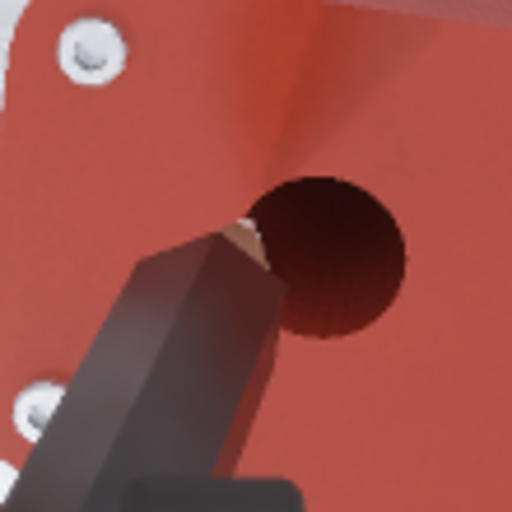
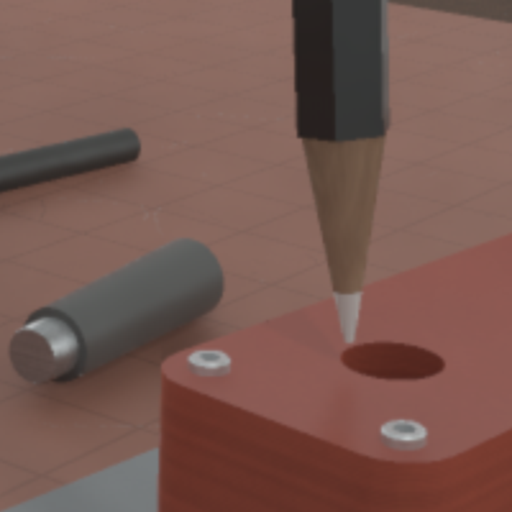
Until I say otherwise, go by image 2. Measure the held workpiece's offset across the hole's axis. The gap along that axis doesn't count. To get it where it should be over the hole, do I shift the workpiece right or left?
right
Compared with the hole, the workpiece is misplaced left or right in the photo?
Left
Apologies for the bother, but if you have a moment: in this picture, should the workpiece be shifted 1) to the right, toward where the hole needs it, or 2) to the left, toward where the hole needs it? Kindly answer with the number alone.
1
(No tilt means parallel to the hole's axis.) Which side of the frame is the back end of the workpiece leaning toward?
Left
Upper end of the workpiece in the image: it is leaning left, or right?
left
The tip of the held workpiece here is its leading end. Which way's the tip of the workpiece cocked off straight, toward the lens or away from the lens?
Toward
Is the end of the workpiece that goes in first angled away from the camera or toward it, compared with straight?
toward
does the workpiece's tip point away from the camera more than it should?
no
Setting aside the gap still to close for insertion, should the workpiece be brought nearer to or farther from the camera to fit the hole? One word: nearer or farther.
farther
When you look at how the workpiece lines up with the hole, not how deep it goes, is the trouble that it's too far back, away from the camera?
No
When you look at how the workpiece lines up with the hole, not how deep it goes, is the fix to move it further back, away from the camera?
Yes
